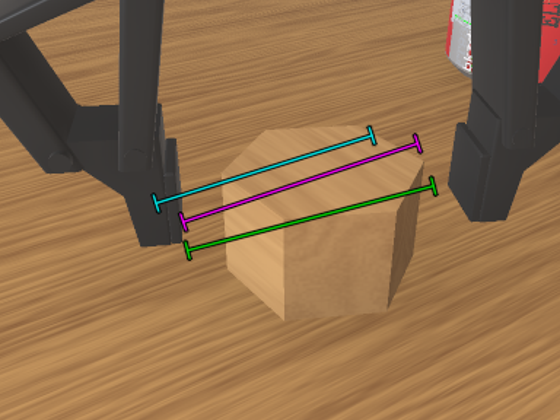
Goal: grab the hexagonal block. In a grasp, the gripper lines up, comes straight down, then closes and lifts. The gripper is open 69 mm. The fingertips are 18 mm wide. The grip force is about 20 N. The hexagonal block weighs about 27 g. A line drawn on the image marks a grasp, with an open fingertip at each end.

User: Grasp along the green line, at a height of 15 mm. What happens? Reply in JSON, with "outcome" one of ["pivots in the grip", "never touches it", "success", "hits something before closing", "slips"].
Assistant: {"outcome": "success"}
